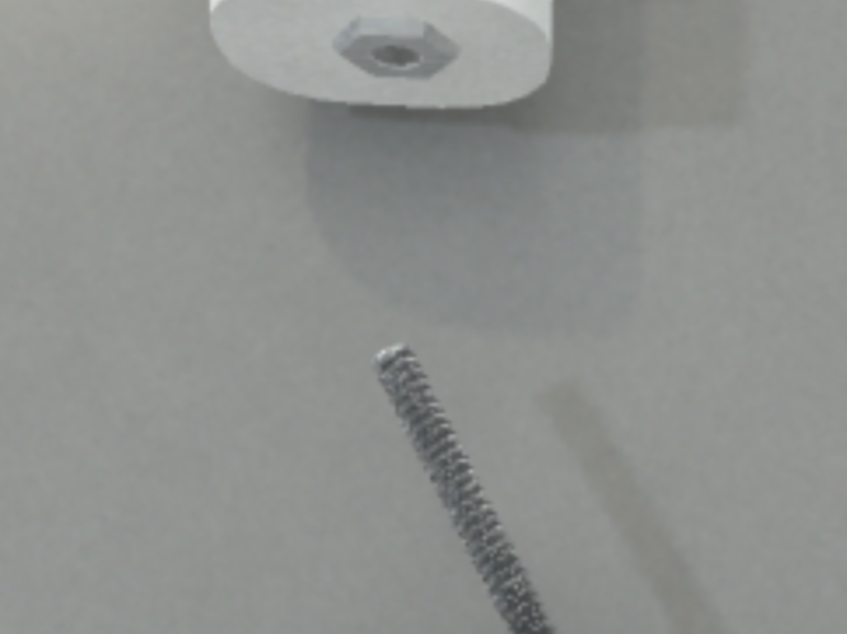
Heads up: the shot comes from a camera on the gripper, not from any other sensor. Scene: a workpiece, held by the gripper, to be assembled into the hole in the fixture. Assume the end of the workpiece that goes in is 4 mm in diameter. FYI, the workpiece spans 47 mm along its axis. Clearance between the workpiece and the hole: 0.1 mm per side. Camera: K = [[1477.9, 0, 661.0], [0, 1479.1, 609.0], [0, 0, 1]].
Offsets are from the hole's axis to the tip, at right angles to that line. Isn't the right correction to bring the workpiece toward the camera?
Yes
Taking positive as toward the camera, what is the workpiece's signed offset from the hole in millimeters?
-1.7 mm
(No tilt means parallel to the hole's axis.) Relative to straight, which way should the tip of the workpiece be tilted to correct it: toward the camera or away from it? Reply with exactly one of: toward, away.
toward
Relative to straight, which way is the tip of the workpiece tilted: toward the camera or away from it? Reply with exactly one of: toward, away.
away
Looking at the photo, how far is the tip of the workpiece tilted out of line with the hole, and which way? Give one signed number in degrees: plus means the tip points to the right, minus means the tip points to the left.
-27°
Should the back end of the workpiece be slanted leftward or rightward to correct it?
It should be slanted leftward.
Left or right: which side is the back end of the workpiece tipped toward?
Right
